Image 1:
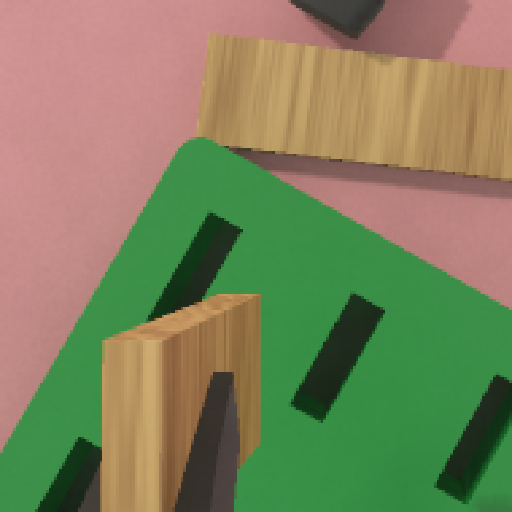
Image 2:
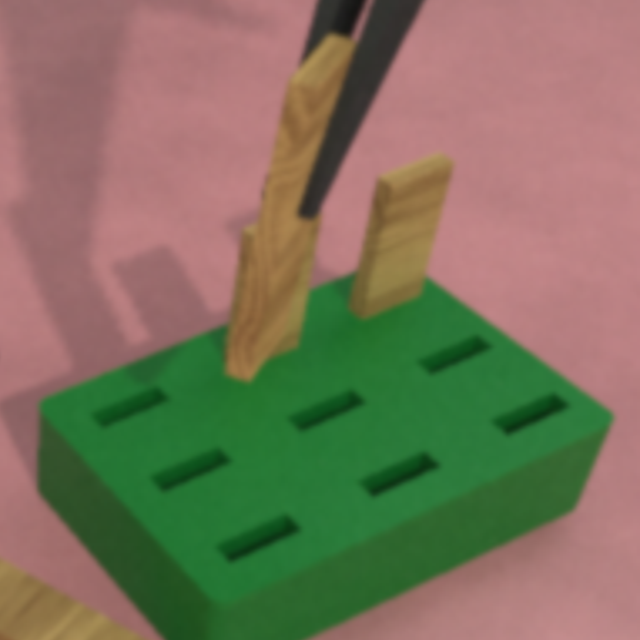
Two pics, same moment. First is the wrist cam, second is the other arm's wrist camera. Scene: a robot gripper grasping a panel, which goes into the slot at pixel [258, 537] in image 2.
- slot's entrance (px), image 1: (194, 276)
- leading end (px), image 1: (240, 368)
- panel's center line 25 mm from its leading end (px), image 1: (208, 392)
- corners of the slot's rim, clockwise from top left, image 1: (209, 211), (242, 229), (178, 341), (144, 322)
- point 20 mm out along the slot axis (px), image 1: (176, 278)
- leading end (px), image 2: (255, 353)
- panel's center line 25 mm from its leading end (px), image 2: (278, 253)
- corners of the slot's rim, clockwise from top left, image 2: (214, 546), (286, 513), (303, 529), (230, 563)
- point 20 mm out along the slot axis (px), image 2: (270, 474)
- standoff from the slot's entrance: 41 mm
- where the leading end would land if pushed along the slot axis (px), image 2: (233, 489)
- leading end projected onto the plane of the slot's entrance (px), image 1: (265, 349)

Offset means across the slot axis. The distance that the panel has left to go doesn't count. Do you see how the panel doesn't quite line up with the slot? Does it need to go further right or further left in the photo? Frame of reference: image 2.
It needs to go further right.

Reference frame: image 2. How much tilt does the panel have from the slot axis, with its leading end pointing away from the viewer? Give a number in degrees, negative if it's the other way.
-1

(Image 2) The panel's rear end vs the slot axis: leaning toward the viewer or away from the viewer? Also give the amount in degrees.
1 deg away

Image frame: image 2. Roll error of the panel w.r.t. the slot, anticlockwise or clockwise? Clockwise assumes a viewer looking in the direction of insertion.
anticlockwise

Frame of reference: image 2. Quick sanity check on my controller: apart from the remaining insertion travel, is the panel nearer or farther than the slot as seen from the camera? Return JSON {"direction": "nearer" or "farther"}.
{"direction": "farther"}

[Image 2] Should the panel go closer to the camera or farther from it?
Closer

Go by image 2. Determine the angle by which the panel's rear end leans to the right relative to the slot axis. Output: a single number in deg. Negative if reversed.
3

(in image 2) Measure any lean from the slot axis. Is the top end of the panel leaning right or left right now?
Right
